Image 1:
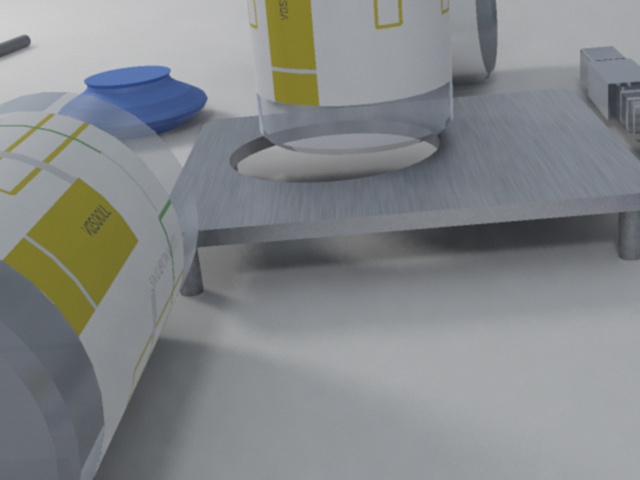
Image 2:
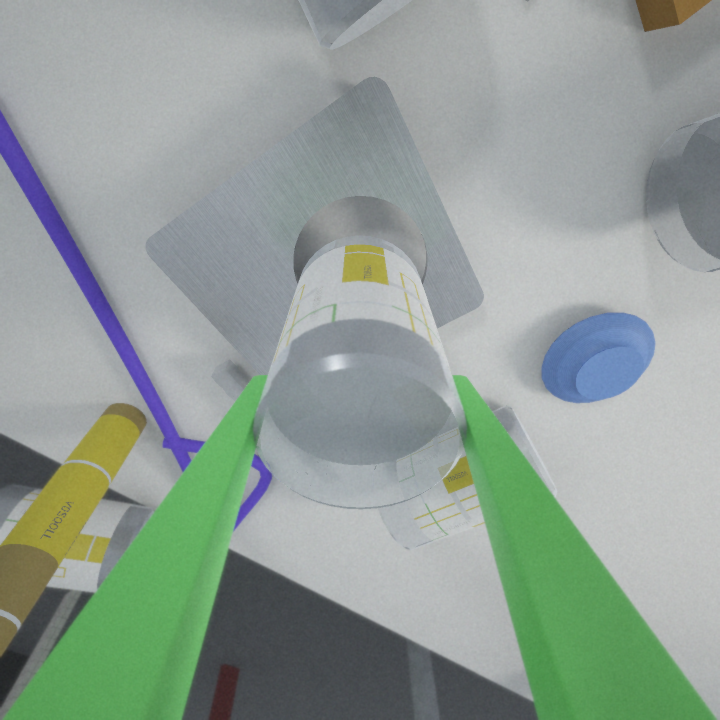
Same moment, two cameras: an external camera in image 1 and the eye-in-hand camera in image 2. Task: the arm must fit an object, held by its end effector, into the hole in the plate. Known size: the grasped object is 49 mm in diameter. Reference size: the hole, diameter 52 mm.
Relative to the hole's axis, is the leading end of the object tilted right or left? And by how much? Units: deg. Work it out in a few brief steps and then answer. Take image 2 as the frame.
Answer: Leading end at [360, 295]
50 mm back along its center line: [360, 367]
If it were straight, that would be at [363, 367]
The difference has a component of 3.2 px left
At about 3.4 px/mm, that's 3.2 / 3.4 = 0.9 mm
Its back end leans asin(0.9 / 50) = 1° that way, so its leading end points right
Final answer: 1° right
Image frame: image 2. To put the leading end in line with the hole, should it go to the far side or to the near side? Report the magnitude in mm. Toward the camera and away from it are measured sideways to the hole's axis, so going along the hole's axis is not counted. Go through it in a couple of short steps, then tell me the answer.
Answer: Image 2: leading end at [360, 295], hole at [360, 266]
Image 1: leading end at [356, 127], hole at [334, 148]
Let g be the gap along the axis, d the offset away from image 2's camera, and s the offset to the right in image 2
s ≈ -0.8 mm
In image 2 it looks 11.1 mm out along the axis: 0.35 g + 0.94 d + 0.01 s = 11.1
In image 1 it looks 4.7 mm out along the axis: 0.96 g + 0.24 d + 0.14 s = 4.7
Solving: g = 2.3 mm, d = 11.0 mm
Final answer: 11.0 mm to the near side
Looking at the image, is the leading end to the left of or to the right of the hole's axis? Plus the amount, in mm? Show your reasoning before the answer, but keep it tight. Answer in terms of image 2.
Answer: Leading end at [360, 295], hole at [360, 266]
Gap along the axis ≈ 2.2 mm
Pushed straight in, it lands at [359, 293]
Its miss has a component of 2.0 px left
Scale that way ≈ 2.52 px/mm
Offset = 2.0 / 2.52 = 0.8 mm
Final answer: 0.8 mm left
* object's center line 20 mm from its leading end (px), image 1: [351, 49]
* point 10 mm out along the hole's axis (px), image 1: [330, 109]
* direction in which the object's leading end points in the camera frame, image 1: [0.08, 0.93, 0.37]
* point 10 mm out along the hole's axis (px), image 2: [361, 276]
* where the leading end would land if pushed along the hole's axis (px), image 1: [357, 136]
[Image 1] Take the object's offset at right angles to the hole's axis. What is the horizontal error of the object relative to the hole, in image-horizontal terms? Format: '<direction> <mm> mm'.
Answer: right 6.1 mm
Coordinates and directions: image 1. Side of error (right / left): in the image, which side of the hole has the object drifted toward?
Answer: Right
